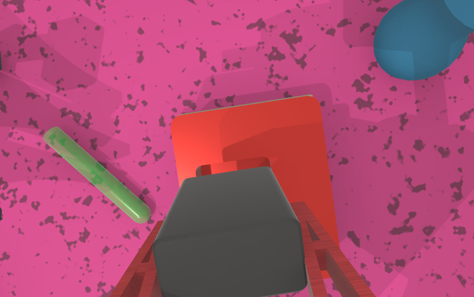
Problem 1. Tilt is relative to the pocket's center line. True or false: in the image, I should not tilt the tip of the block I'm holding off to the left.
True
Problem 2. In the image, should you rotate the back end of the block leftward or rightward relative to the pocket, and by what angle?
Leftward, 4.8°
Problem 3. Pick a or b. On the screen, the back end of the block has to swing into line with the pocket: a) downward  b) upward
b
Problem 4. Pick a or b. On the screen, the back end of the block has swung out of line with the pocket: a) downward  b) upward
a
